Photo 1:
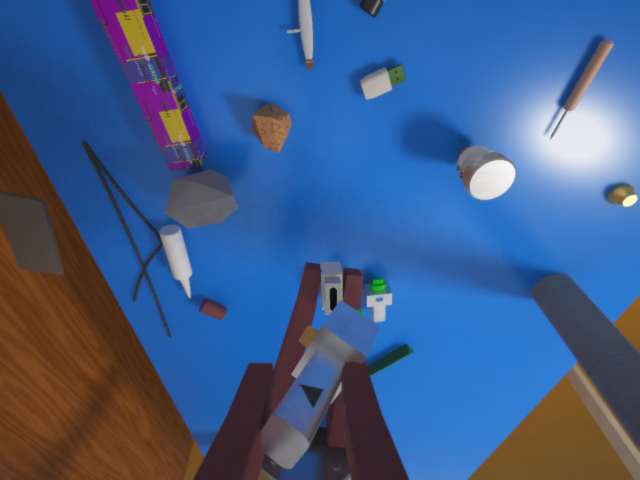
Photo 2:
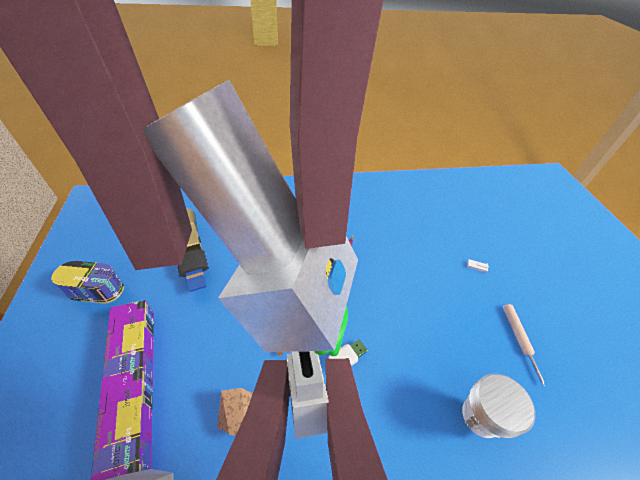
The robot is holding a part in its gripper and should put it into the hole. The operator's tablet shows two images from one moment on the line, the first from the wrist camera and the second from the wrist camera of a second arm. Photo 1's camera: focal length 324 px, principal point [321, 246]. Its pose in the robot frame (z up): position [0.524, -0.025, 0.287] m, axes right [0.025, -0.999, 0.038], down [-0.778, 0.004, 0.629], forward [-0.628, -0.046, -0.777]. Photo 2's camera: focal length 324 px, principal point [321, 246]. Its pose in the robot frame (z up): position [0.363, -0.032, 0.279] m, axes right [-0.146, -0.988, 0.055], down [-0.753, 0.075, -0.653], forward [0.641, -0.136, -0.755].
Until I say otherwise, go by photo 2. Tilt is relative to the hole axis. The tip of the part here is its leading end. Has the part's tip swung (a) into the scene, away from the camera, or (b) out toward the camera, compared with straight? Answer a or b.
a

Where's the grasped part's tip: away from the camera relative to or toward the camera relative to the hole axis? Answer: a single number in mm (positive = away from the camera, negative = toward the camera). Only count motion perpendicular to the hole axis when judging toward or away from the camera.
-2.1

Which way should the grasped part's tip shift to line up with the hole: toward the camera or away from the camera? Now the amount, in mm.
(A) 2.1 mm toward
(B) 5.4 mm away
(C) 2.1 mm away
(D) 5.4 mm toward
C

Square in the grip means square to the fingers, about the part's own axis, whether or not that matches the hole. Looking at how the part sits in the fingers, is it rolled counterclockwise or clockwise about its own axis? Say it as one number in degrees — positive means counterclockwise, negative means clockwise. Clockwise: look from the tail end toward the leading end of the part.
-28

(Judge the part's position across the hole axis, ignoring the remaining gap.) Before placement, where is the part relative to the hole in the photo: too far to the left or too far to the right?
It's too far to the right.

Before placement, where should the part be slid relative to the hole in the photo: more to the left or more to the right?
It should be slid more to the left.

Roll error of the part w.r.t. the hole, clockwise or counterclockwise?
Clockwise

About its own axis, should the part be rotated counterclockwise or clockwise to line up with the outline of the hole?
Counterclockwise

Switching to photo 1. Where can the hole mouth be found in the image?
[333, 299]

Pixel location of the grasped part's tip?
[355, 318]

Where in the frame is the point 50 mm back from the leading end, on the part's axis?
[310, 392]

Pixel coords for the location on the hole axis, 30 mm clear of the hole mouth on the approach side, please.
[338, 335]

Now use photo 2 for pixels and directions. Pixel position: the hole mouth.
[305, 360]

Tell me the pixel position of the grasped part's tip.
[338, 338]

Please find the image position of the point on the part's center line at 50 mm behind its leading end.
[246, 197]

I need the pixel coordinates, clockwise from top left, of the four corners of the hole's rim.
[298, 345], [307, 344], [313, 376], [303, 377]

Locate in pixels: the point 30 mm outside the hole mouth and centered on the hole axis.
[303, 283]

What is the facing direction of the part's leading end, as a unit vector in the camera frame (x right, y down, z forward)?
[0.42, 0.75, 0.52]

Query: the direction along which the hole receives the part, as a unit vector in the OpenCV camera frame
[0.00, 0.86, 0.50]

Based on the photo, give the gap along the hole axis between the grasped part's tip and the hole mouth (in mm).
11.6 mm

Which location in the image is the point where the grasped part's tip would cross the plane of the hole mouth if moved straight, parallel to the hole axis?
[337, 365]

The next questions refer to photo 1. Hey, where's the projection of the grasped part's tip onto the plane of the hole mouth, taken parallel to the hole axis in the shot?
[351, 305]
